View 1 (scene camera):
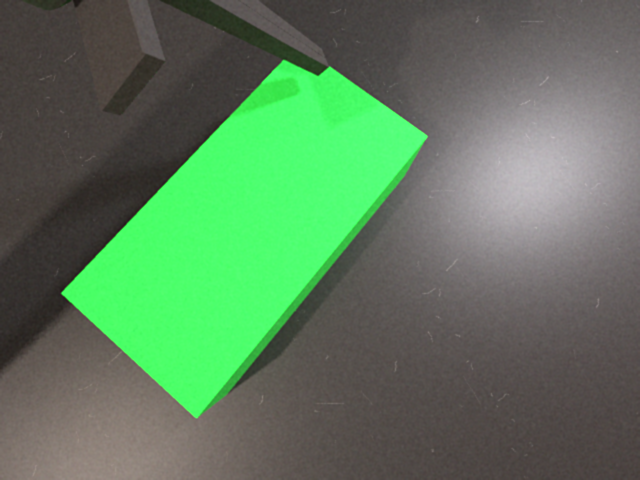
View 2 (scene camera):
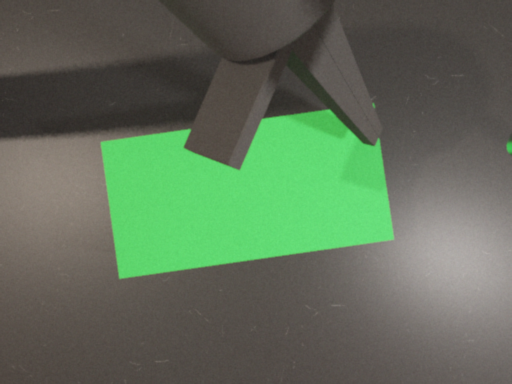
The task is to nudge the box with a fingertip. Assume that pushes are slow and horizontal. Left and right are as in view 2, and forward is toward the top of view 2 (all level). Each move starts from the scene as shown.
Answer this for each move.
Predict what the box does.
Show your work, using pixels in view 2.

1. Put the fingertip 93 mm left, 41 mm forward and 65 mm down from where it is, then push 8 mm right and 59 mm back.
Center of mass: [248, 191]
Path: [236, 104] to [246, 172]
The line of the push goes through the center of mass.
That leaves almost no lever to turn it.
Answer: It slides along with almost no turn.

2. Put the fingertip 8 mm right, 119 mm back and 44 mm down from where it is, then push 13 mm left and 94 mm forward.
Center of mass: [248, 191]
Path: [362, 298] to [344, 179]
Looking along the push, its line passes 77 mm right of the center of mass.
Pushing on the right turns it counterclockwise.
Answer: It slides, and turns counterclockwise by about 30° (seen from above).
